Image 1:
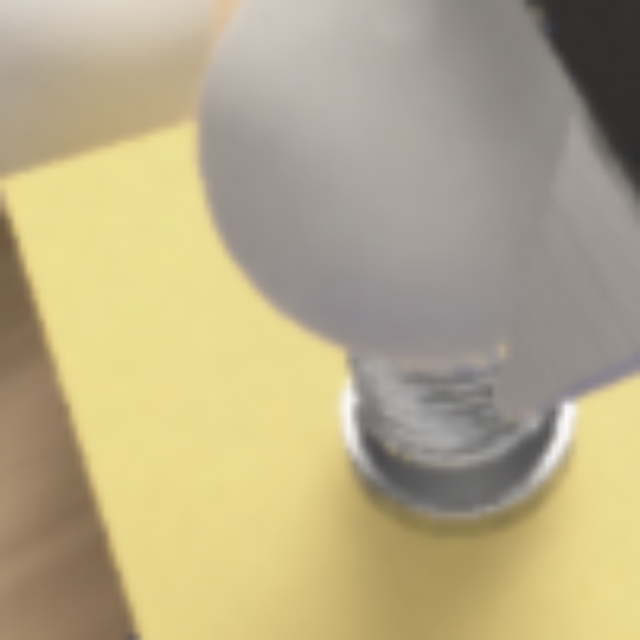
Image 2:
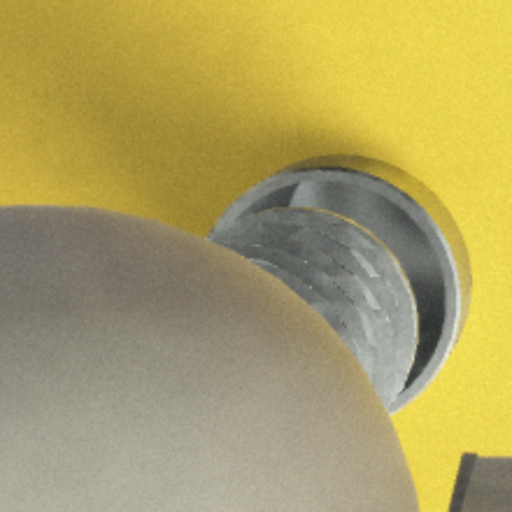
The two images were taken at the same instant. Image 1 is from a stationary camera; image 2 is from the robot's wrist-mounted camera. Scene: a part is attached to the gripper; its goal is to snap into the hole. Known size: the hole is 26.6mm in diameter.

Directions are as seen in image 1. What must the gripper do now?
It's lined up and straight, so push it straight in.

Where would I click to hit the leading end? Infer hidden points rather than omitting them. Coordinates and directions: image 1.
(453, 380)

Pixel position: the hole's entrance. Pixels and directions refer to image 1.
(457, 409)

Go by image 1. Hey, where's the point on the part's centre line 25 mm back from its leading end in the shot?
(440, 279)

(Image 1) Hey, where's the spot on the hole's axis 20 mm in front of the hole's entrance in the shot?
(447, 331)

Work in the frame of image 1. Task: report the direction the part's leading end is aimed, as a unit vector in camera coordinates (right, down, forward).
[0.07, 0.53, 0.84]

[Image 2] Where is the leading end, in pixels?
(299, 324)

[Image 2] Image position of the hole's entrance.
(325, 300)

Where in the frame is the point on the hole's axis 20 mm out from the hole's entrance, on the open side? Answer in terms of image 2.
(259, 366)

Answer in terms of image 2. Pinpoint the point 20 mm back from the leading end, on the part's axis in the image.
(225, 398)

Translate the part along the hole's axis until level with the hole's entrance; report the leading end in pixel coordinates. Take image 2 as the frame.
(323, 299)

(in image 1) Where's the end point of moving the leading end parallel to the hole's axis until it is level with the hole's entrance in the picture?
(457, 410)
